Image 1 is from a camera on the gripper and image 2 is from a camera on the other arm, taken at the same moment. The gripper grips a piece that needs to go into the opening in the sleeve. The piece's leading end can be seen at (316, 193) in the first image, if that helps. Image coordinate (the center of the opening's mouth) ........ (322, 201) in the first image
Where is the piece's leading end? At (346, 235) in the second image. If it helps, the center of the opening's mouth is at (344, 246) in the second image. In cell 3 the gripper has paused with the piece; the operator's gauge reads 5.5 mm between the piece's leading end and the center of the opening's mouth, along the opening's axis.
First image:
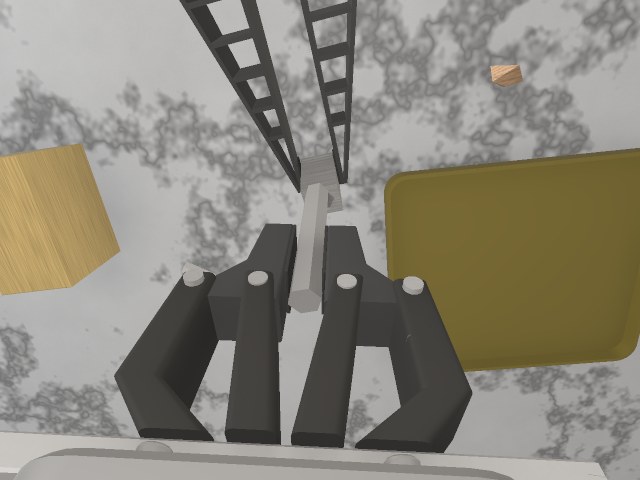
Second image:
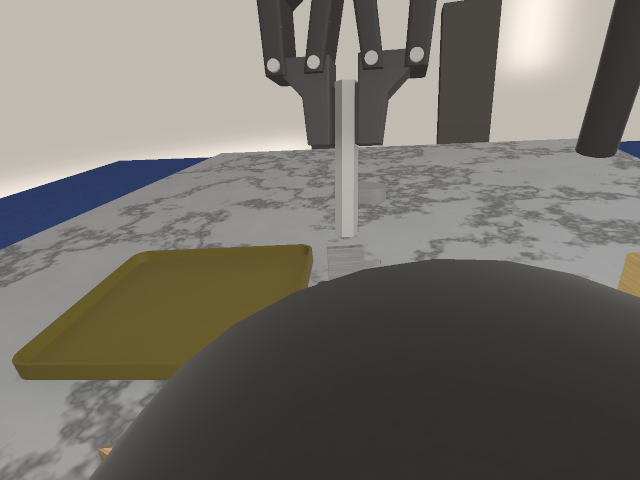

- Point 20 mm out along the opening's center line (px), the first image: (324, 232)
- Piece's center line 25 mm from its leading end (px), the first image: (312, 228)
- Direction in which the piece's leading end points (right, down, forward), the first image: [0.05, -0.58, 0.82]
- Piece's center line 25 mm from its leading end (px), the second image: (346, 172)
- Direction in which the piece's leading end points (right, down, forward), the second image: [0.01, 0.98, 0.17]
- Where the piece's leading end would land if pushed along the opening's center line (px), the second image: (347, 248)
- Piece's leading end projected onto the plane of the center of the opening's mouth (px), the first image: (316, 185)

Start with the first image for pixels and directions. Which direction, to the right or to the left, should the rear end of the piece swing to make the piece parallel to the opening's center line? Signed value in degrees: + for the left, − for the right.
-4

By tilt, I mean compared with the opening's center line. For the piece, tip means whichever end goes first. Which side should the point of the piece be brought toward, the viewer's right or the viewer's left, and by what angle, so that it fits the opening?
The viewer's left, 4°

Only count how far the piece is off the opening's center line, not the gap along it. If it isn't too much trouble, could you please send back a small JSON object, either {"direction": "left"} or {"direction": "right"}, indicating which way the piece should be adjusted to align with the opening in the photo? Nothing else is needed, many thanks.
{"direction": "right"}

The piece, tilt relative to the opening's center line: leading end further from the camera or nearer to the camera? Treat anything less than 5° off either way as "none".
Further

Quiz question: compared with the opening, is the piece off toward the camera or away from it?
Toward it

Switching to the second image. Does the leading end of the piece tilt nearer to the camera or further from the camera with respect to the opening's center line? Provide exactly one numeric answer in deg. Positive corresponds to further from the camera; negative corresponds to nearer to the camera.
7

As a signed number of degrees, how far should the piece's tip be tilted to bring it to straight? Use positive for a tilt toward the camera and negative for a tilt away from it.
+7°

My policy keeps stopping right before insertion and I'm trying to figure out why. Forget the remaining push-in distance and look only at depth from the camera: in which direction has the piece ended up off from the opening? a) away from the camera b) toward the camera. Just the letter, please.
b
